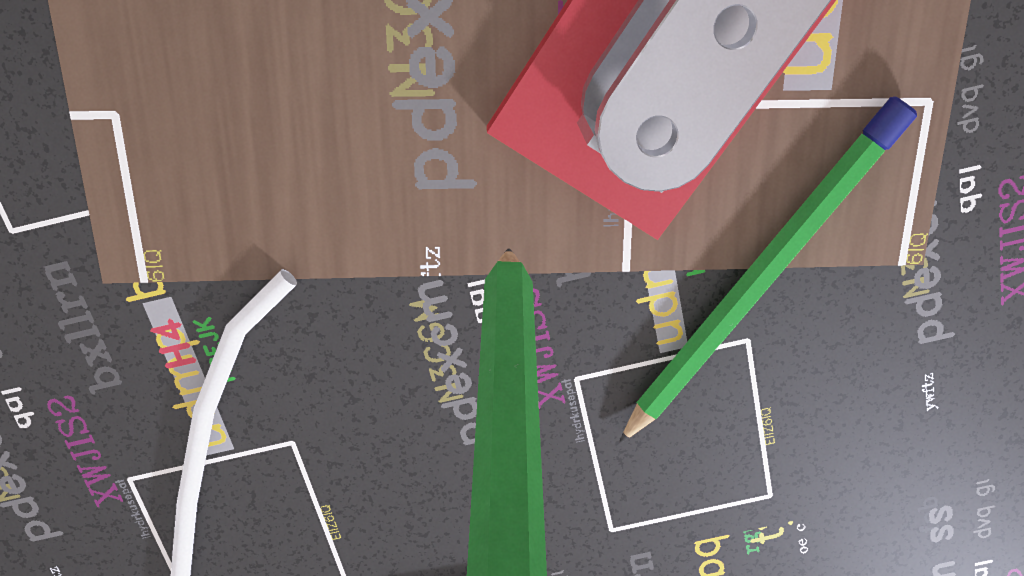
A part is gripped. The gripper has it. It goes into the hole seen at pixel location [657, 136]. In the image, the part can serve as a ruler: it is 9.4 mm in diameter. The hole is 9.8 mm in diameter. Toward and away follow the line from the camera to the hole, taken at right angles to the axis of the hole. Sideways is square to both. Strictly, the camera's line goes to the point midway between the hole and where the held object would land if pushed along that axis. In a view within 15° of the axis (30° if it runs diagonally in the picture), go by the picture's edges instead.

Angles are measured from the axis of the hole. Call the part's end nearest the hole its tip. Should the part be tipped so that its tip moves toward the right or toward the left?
Its tip should move toward the left.
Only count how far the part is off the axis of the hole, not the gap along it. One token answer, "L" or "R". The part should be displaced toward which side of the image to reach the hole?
R
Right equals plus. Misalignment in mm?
-40.3 mm
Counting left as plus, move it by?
-40.3 mm
